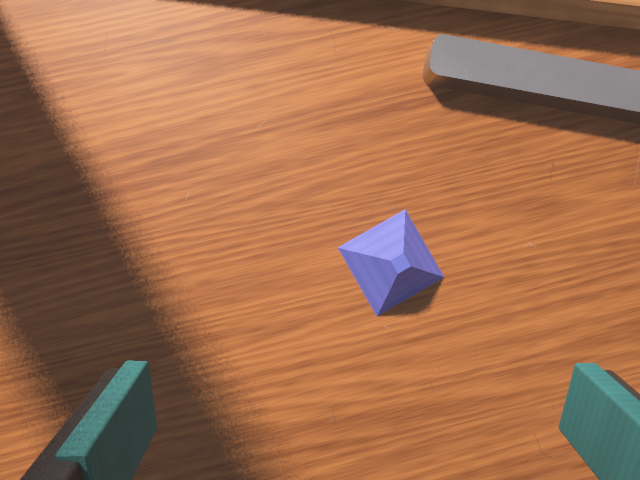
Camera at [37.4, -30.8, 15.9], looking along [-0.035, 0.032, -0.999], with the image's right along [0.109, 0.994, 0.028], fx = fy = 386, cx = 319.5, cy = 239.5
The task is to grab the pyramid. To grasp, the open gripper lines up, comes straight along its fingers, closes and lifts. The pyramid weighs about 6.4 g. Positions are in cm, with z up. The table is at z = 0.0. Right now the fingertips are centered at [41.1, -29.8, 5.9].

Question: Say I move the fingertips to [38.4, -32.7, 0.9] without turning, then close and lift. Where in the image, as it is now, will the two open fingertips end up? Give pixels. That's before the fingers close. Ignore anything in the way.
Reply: [123, 285] and [399, 287]

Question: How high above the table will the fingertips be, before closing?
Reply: 0.9 cm

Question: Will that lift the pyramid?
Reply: No.
